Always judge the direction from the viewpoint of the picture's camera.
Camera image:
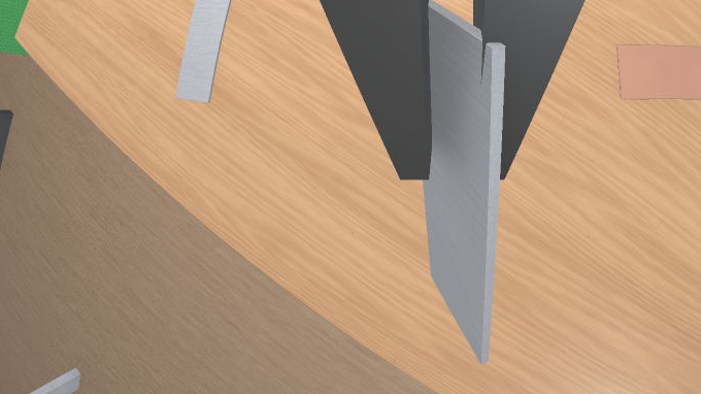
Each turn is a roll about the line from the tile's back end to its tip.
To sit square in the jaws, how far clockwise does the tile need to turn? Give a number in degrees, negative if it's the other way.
+24
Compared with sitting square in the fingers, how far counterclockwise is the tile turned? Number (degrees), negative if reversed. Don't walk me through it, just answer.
+24
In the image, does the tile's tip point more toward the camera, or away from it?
away
